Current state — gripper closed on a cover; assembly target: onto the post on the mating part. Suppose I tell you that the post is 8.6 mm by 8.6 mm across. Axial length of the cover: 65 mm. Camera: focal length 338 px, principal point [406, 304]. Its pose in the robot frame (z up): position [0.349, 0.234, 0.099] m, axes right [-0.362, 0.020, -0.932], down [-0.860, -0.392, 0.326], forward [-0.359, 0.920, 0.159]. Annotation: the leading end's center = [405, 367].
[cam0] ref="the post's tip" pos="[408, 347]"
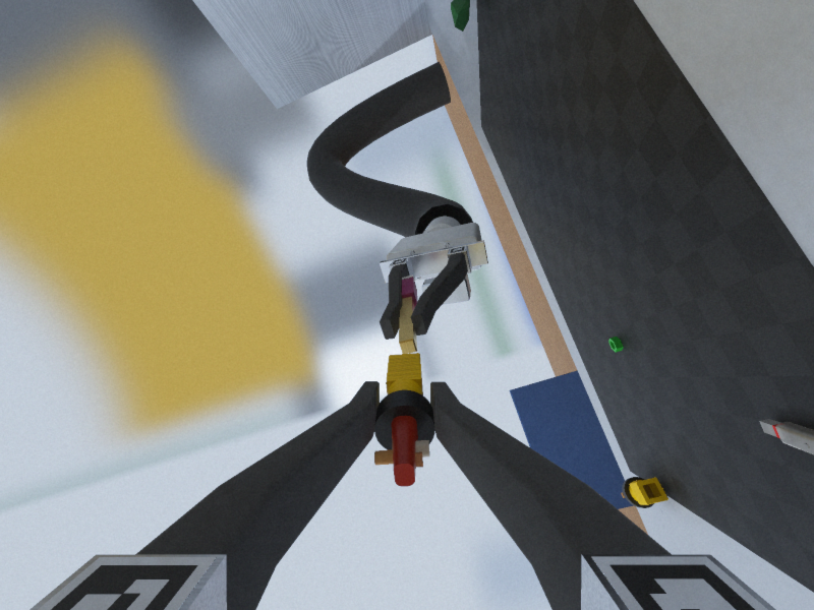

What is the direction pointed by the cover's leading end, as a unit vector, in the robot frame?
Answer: [-0.02, 1.00, 0.03]

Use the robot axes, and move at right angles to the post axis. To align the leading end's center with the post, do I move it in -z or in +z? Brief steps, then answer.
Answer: Move right ≈ 1.5 mm, along [-0.36, 0.02, -0.93]
Move away from the camera ≈ 0.0 mm, along [-0.93, -0.01, 0.36]
z: 1.5 × -0.93 + 0.0 × 0.36 = -1.4 mm
=> -z

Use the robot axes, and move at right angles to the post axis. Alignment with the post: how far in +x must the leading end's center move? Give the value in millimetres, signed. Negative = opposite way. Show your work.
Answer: Move right ≈ 1.5 mm, along [-0.36, 0.02, -0.93]
Move away from the camera ≈ 0.0 mm, along [-0.93, -0.01, 0.36]
x: 1.5 × -0.36 + 0.0 × -0.93 = -0.5 mm
=> -0.5

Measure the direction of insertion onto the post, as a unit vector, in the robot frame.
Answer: [0.00, 1.00, 0.02]

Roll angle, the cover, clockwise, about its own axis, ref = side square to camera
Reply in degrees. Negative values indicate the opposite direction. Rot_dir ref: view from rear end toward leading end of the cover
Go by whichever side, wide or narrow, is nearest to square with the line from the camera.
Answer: -5

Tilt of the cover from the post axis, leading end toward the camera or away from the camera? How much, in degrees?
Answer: away, 1°

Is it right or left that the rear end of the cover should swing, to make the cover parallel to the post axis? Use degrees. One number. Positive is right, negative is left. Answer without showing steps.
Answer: 0

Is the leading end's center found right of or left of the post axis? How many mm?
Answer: left, 1.5 mm

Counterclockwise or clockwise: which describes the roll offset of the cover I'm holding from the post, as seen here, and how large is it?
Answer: Clockwise, 11°.

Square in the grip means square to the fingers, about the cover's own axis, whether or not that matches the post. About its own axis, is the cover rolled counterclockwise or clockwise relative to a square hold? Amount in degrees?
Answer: counterclockwise, 5°
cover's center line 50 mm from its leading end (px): [404, 440]
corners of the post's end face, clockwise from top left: [400, 343], [412, 340], [415, 351], [403, 354]
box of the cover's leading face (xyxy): [388, 352, 422, 381]
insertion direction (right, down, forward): [0.00, -0.38, 0.92]
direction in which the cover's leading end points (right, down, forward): [0.00, -0.36, 0.93]
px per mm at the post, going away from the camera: 1.6
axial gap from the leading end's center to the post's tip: 20.0 mm
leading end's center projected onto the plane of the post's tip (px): [405, 347]
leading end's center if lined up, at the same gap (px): [408, 367]
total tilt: 1°
